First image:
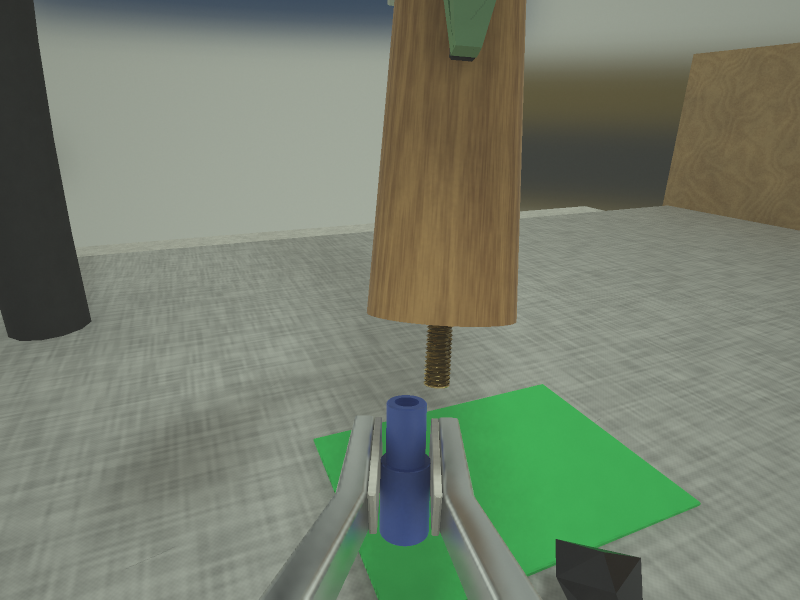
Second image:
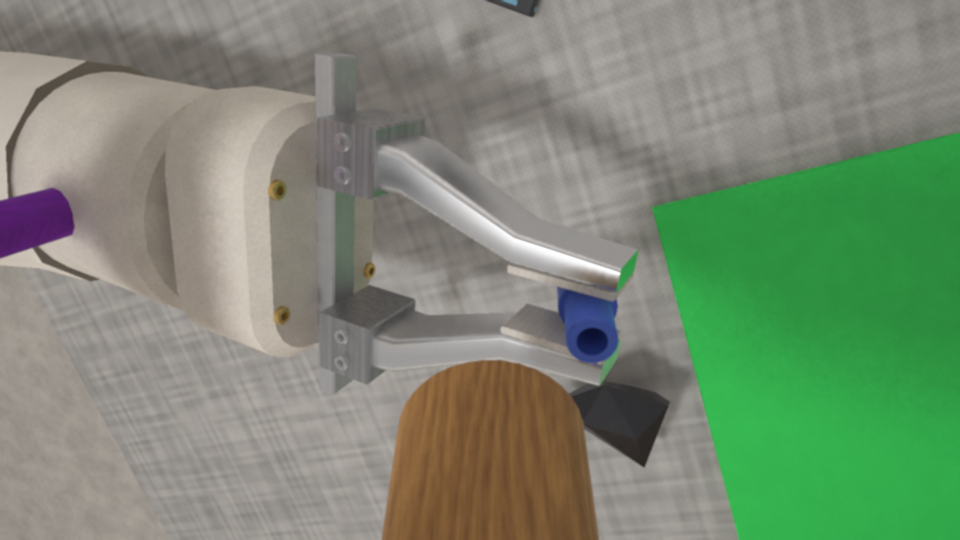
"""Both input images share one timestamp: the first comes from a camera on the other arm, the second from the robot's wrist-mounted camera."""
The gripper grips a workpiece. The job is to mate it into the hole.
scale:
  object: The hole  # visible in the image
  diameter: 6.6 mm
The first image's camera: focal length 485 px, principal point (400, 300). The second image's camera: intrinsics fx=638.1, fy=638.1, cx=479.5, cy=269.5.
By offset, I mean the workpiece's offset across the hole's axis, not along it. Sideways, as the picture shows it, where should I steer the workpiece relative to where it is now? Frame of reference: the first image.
Further left
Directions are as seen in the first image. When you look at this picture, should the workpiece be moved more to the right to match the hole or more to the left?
left
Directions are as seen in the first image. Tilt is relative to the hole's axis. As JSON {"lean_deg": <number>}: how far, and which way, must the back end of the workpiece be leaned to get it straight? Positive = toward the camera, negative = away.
{"lean_deg": 5}
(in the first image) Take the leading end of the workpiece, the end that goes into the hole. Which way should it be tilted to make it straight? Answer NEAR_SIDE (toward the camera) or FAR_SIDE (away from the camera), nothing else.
FAR_SIDE
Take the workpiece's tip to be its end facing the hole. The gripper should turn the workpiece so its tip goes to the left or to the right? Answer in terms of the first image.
So the tip goes to the right.
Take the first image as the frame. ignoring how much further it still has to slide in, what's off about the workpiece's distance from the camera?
it's too close
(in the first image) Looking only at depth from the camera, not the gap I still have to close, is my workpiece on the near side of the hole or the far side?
It's on the near side.
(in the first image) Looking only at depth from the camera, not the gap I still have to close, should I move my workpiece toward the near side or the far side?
Toward the far side.
